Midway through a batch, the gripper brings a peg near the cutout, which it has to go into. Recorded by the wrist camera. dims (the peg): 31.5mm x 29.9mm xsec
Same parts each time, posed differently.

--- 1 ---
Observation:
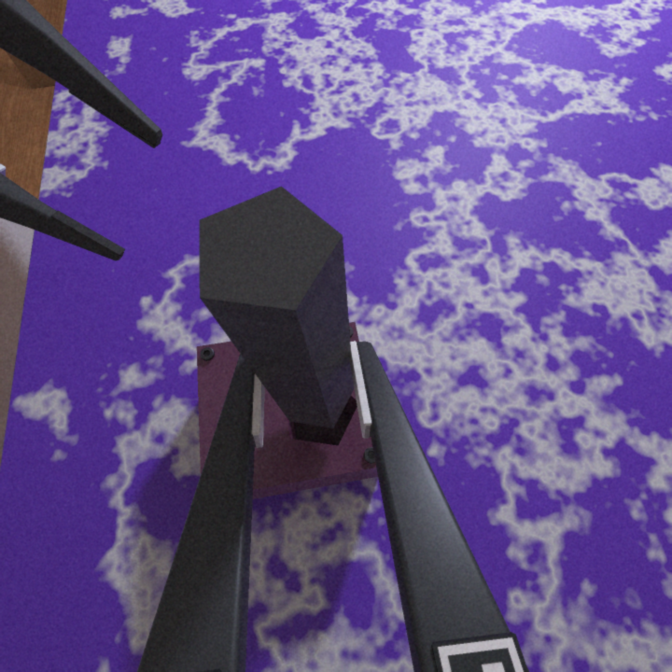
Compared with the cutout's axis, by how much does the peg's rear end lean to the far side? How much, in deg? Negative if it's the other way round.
0

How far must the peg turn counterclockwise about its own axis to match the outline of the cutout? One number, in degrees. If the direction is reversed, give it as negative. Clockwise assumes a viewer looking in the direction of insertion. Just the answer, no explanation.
2

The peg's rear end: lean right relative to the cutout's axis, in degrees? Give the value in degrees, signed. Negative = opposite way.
-3

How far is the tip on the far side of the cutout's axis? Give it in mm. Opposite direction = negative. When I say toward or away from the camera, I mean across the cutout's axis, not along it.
3
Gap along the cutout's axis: 13 mm

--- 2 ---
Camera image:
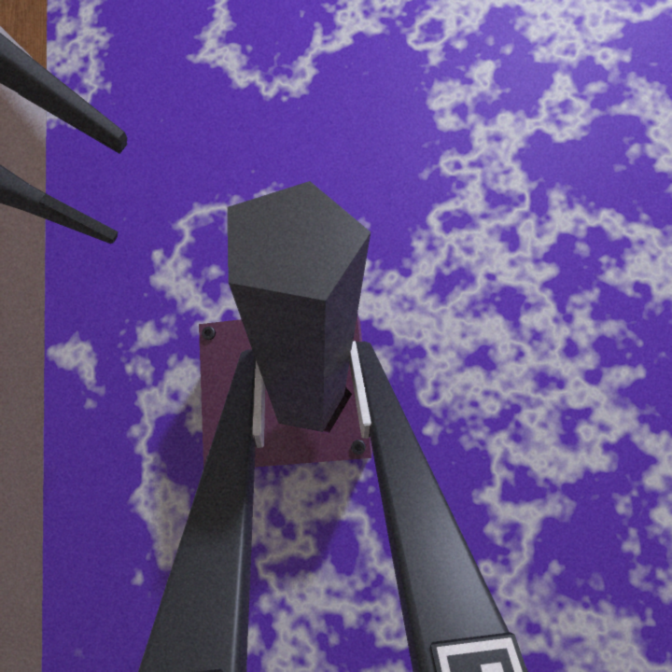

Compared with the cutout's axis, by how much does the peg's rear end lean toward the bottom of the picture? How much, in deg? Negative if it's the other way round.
-17

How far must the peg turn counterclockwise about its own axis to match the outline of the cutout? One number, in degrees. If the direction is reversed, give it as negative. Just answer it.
-3

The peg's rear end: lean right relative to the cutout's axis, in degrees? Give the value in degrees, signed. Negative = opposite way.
8

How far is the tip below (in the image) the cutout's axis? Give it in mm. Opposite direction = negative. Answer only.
1

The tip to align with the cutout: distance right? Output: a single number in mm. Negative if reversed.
0

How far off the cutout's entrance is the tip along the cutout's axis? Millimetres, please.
Unclear when looking along the axis: about 9 to 31 mm. A side view would settle it.

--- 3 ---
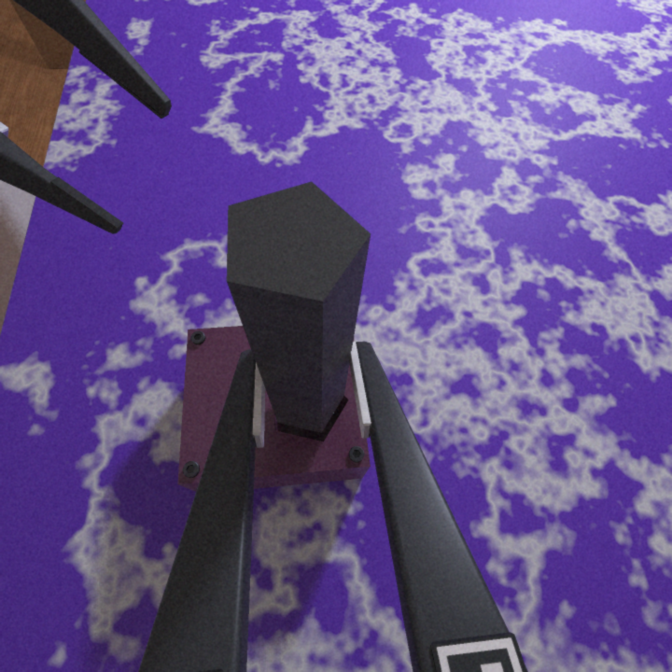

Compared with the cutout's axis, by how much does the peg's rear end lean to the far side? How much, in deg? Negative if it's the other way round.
0

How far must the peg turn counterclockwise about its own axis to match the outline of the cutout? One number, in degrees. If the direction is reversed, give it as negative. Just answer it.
0

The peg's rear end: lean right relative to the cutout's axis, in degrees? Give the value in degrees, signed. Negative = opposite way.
0

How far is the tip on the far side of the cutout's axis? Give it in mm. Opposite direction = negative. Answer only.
0

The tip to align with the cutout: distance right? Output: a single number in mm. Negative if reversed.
0
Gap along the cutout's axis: 8 mm

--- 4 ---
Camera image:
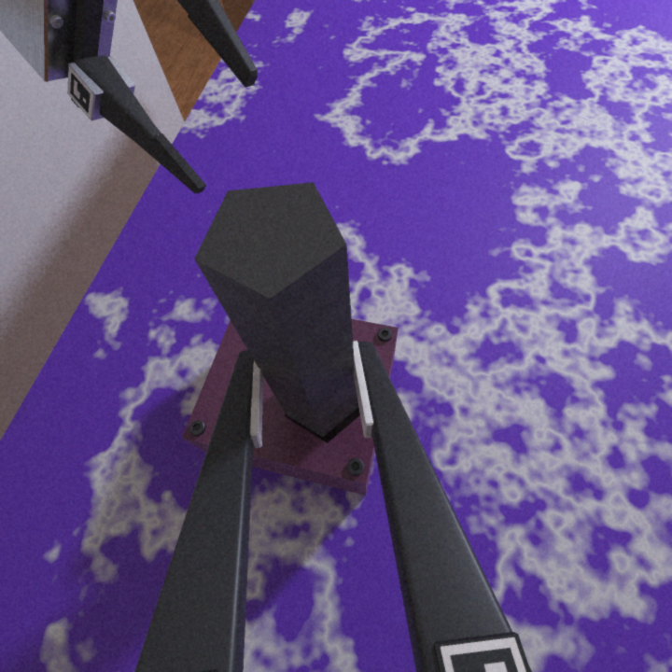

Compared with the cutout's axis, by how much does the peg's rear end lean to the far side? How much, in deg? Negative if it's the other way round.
0

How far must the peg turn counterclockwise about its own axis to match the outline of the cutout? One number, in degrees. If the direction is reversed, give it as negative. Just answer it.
0

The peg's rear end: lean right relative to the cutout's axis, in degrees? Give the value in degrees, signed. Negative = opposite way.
0

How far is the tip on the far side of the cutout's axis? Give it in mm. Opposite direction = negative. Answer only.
1

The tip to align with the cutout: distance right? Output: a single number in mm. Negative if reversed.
2
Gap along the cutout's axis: 0 mm

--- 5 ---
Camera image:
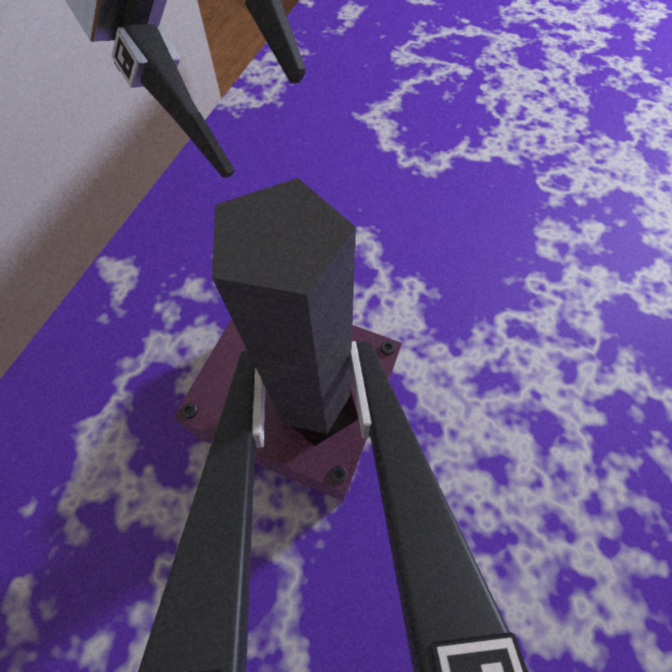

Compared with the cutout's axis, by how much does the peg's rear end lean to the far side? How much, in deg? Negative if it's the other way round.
1

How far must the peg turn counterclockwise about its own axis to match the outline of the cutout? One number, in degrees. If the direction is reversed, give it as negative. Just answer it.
-28

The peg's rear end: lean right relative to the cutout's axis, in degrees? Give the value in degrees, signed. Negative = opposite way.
-2

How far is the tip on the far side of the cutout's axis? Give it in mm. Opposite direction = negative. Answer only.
1

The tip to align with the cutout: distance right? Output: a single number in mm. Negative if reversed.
3
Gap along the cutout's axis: 2 mm
